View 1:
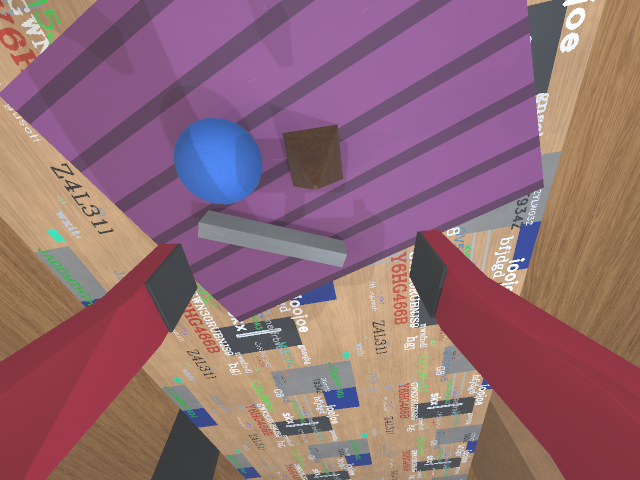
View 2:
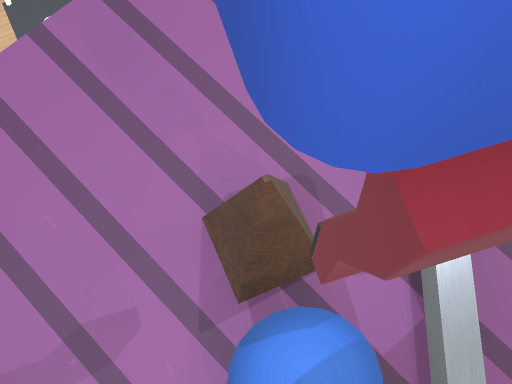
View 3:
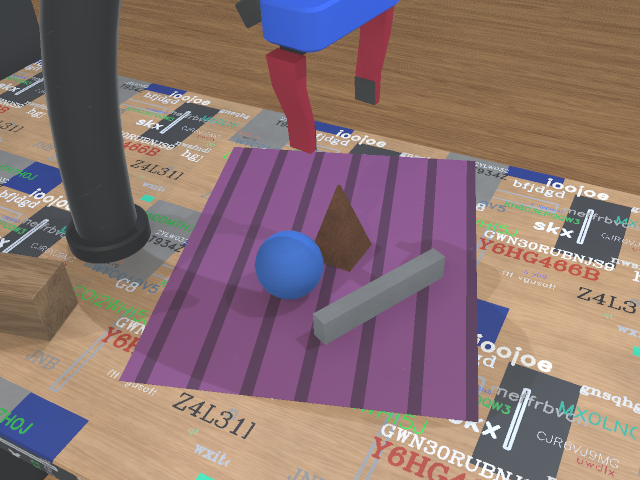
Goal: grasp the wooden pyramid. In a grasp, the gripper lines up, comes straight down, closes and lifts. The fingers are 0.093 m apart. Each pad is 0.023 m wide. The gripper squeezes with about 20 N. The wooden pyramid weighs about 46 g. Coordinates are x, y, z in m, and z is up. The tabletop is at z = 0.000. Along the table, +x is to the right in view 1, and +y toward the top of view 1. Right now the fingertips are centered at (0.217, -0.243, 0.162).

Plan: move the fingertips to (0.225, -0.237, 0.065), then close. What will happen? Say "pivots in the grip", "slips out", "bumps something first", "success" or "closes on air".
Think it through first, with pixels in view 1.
Open fingertips: (254, 180) and (381, 174)
Their height above the table: 0.065 m
Way in: clear.
The fingers overlap it by 0.020 m from their tips.
Width at the pads: 0.014 m
Once gripped, the pads press on it about 15° from head-on.
Weight: about 46 g
Center of mass: (314, 163), 0.000 m horizontally from the middle of where it's gripped
The pads can hold that.
Answer: success

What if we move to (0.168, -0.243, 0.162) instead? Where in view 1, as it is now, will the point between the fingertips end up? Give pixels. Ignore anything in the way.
(183, 262)

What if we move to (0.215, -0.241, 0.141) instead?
(299, 233)

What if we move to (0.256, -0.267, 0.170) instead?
(393, 314)

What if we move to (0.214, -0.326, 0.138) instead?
(303, 341)

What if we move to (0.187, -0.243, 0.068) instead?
(265, 186)

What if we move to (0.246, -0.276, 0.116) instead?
(351, 260)

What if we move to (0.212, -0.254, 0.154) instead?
(292, 271)

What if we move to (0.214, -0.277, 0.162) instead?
(300, 318)
